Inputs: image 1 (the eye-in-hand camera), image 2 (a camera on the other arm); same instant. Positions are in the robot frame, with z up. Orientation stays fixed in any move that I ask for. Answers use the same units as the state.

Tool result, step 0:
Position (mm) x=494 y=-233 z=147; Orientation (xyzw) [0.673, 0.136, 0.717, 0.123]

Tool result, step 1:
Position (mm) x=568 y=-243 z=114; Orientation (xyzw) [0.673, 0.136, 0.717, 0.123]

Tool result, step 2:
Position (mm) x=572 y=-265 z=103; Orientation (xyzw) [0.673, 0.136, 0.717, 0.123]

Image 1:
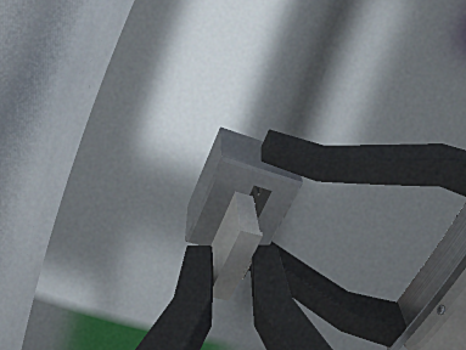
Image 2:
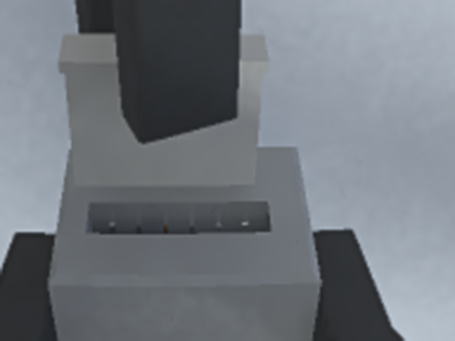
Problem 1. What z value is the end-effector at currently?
103 mm
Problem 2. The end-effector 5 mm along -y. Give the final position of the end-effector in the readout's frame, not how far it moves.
x=572 y=-270 z=103
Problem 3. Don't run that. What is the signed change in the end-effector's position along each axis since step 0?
x=78 y=-32 z=-44
